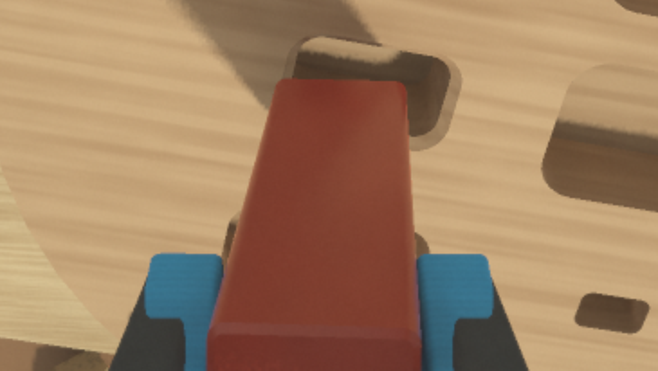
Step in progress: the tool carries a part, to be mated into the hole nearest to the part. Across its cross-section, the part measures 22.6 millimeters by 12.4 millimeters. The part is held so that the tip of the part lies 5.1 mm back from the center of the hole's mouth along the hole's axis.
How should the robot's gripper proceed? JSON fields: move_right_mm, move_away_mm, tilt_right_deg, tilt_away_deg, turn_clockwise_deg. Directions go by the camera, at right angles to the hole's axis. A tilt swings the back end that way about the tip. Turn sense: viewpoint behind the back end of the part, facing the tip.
{"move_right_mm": 5.2, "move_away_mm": -0.2, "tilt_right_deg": 2, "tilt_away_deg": 16, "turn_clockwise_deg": 11}

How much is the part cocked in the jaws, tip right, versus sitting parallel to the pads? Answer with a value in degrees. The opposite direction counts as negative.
3
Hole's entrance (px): (369, 93)
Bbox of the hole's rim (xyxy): [288, 43, 451, 142]
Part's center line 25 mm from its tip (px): (334, 168)
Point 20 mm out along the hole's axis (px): (373, 164)
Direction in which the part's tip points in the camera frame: [0.04, -0.15, 0.99]
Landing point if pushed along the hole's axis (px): (340, 95)
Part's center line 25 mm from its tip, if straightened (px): (342, 207)
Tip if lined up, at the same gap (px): (370, 110)
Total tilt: 16°
